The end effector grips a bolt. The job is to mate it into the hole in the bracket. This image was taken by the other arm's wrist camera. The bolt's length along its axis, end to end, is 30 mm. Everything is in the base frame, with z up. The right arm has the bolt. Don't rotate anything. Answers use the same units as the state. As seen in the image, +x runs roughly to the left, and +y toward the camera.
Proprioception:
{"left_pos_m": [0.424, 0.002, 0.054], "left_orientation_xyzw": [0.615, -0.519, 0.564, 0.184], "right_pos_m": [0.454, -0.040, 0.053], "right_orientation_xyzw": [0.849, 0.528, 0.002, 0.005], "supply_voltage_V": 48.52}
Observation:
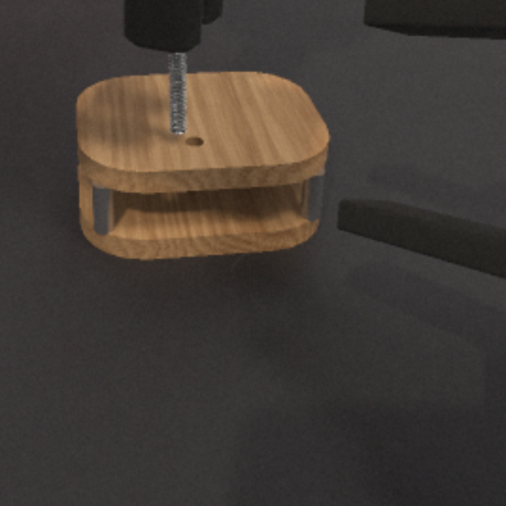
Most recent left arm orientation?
[0.615, -0.519, 0.564, 0.184]
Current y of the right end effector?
-0.040 m
